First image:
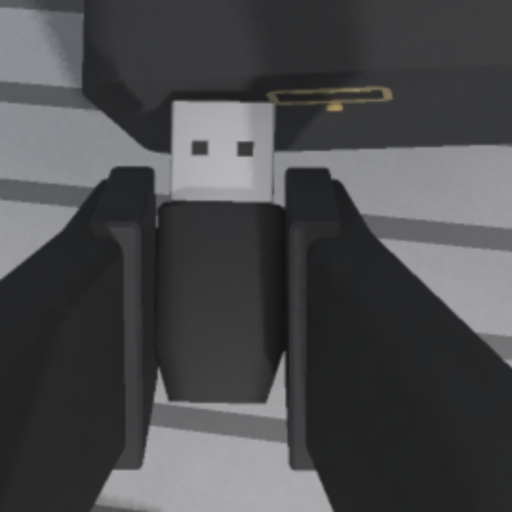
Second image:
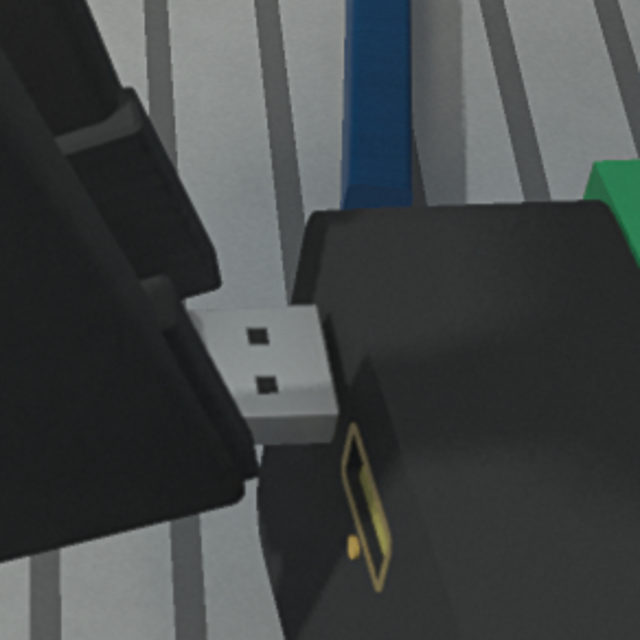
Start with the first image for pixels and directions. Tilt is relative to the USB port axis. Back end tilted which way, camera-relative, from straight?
Away from the camera.
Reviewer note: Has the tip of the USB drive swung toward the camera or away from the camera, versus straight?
The tip has swung 2° toward the camera.
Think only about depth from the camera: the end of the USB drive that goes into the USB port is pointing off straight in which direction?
Toward the camera
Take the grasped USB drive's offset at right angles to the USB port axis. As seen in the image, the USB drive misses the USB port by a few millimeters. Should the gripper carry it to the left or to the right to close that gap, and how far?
To the right, 12.6 mm
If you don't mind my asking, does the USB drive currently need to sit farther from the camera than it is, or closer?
farther
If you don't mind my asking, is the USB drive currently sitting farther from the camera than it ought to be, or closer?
closer
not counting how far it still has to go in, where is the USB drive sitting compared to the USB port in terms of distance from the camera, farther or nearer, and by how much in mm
nearer, 2.2 mm
